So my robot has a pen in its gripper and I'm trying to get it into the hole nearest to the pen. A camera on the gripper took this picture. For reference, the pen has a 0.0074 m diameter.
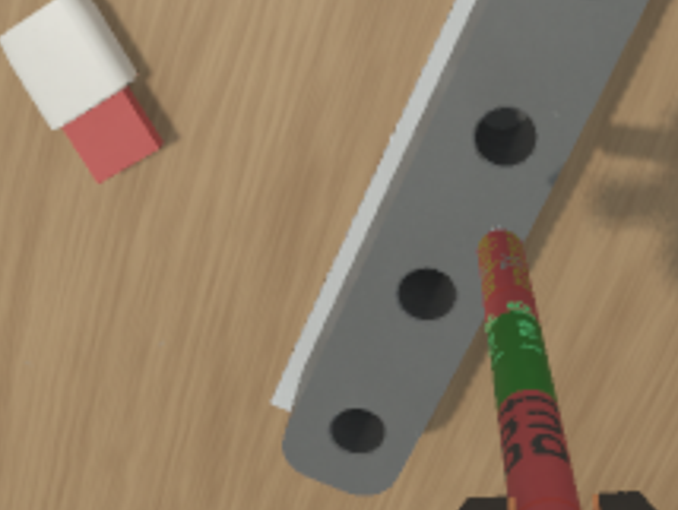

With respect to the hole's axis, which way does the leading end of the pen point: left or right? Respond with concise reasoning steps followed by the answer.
Leading end at (496, 226)
50 mm back along its center line: (521, 373)
If it were straight, that would be at (503, 375)
The difference has a component of 18.4 px right
At about 7.83 px/mm, that's 18.4 / 7.83 = 2.3 mm
Its tail end leans asin(2.3 / 50) = 3° that way, so its leading end points left
Final answer: left
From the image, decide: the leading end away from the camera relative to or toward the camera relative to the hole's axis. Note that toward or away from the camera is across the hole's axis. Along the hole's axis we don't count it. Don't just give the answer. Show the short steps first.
Leading end at (496, 226), hole at (506, 138)
Gap along the axis ≈ 27.6 mm
Pushed straight in, it lands at (493, 172)
Its miss has a component of 33.0 px away from the camera
Scale that way ≈ 4.91 px/mm
Offset = 33.0 / 4.91 = 6.7 mm
Final answer: away
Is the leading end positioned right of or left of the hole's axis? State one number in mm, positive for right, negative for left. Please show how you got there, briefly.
Leading end at (496, 226), hole at (506, 138)
Gap along the axis ≈ 27.6 mm
Pushed straight in, it lands at (493, 172)
Its miss has a component of 14.5 px left
Scale that way ≈ 5.19 px/mm
Offset = 14.5 / 5.19 = 2.8 mm
Final answer: -2.8
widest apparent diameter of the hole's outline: 61 px
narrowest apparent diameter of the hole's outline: 58 px
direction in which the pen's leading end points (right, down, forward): [-0.05, -0.27, 0.96]
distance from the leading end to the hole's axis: 7.3 mm
